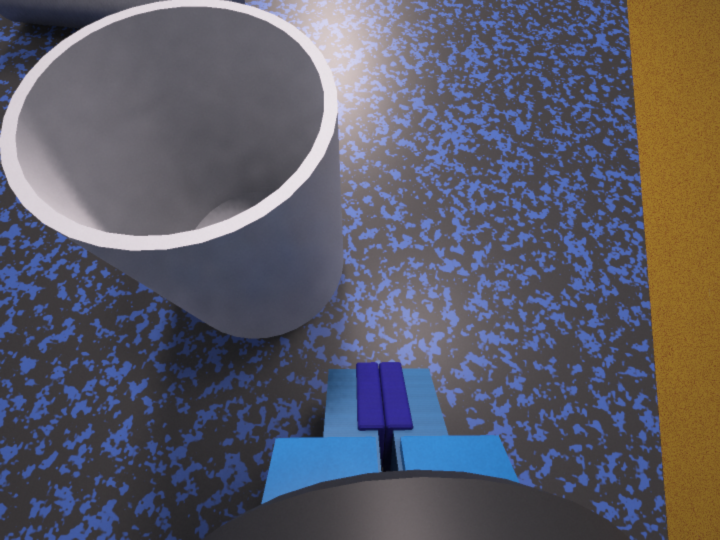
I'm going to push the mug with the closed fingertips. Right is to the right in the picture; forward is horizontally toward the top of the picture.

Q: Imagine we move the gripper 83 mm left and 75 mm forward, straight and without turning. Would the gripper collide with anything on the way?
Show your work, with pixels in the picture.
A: Path of the gripper's tip: (377, 384) to (168, 190)
Height above the table: 48 mm to 48 mm
After 34 mm, a finger hits the mug at (255, 299).
Answer: Yes.

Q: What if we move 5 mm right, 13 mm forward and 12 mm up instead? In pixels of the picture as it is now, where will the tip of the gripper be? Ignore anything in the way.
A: (395, 337)

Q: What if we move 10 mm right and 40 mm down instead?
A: (393, 391)

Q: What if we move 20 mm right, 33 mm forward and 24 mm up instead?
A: (446, 265)

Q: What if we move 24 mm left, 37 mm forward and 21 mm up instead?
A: (303, 257)

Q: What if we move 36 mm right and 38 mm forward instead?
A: (471, 279)

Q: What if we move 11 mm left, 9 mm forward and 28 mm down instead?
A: (345, 365)

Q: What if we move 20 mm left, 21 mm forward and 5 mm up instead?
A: (318, 317)

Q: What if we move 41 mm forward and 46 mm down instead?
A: (369, 304)
